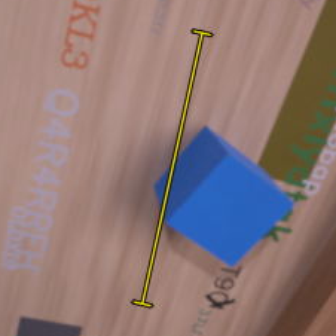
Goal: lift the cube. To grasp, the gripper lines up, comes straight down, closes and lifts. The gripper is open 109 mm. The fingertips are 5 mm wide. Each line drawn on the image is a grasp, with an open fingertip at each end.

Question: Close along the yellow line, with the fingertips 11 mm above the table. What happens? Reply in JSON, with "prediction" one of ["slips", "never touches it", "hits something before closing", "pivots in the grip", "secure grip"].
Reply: {"prediction": "slips"}
